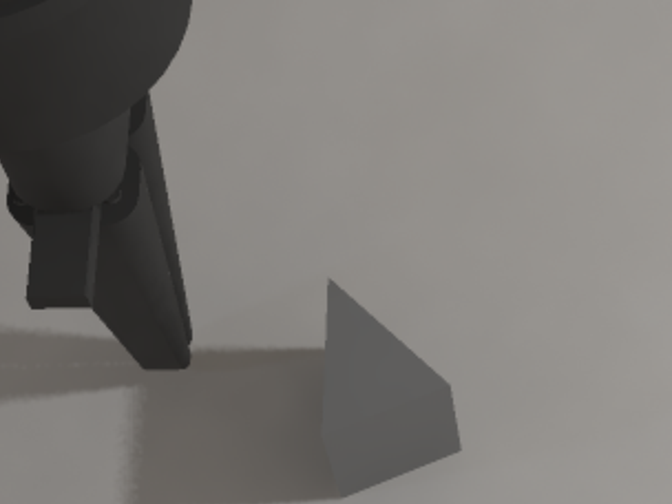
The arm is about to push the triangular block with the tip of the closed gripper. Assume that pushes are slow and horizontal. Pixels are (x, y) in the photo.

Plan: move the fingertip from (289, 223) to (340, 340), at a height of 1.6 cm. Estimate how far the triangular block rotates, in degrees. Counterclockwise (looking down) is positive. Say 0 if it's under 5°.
0
